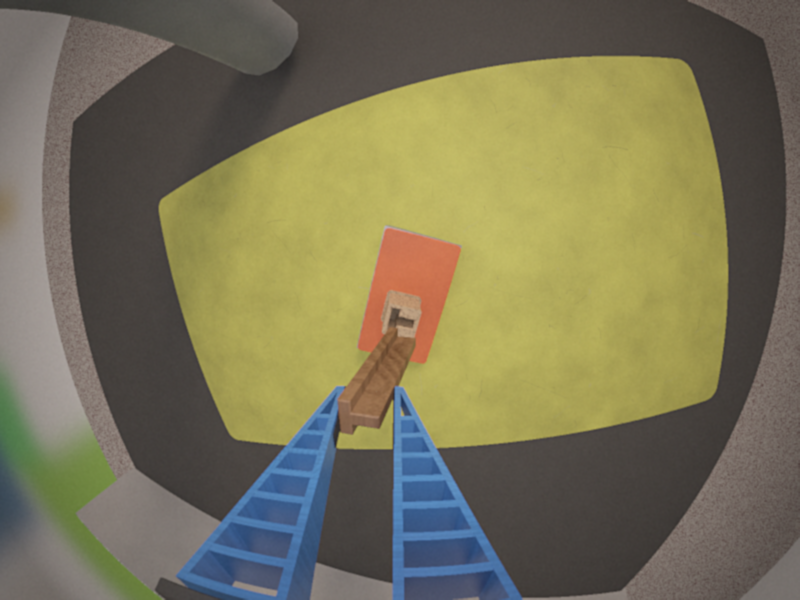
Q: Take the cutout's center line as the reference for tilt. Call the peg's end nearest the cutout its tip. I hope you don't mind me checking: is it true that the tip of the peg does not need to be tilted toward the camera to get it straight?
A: No

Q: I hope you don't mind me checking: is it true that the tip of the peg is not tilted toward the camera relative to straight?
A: Yes

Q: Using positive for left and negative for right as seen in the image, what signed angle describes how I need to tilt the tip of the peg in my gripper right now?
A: 12.2°

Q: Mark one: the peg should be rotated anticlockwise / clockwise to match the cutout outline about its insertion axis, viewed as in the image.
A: clockwise

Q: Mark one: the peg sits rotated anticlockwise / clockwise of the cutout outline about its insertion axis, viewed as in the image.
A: anticlockwise

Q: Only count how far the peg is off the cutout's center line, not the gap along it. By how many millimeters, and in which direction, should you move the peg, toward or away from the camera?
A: 2 mm toward the camera

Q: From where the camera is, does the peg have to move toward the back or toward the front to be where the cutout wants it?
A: front
